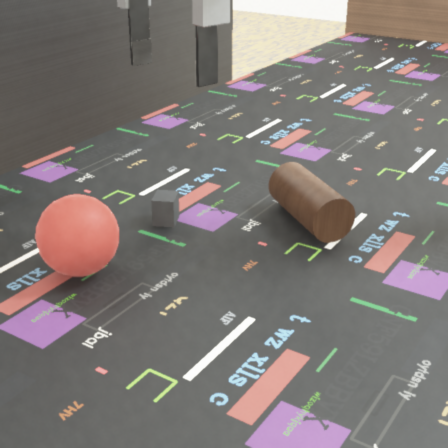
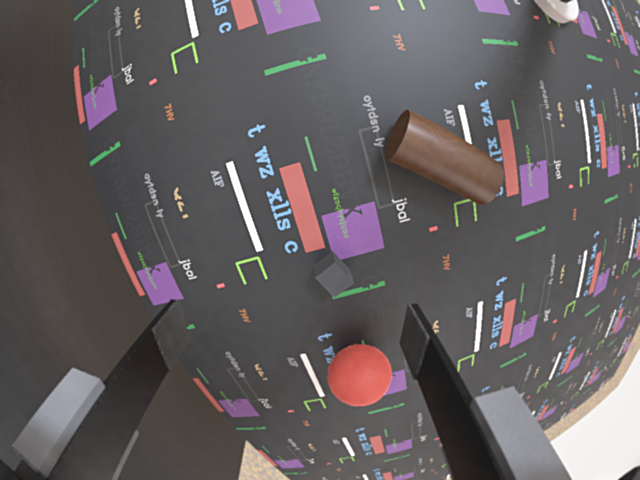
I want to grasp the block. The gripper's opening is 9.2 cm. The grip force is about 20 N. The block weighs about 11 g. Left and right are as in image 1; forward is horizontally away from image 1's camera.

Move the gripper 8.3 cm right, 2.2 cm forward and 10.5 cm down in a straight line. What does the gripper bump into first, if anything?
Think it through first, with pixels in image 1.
Path of the gripper's tip: (172, 73) to (262, 174)
Height above the table: 12.5 cm to 2.0 cm
After 11.0 cm, a finger hits the rod at (291, 169).
Answer: The rod
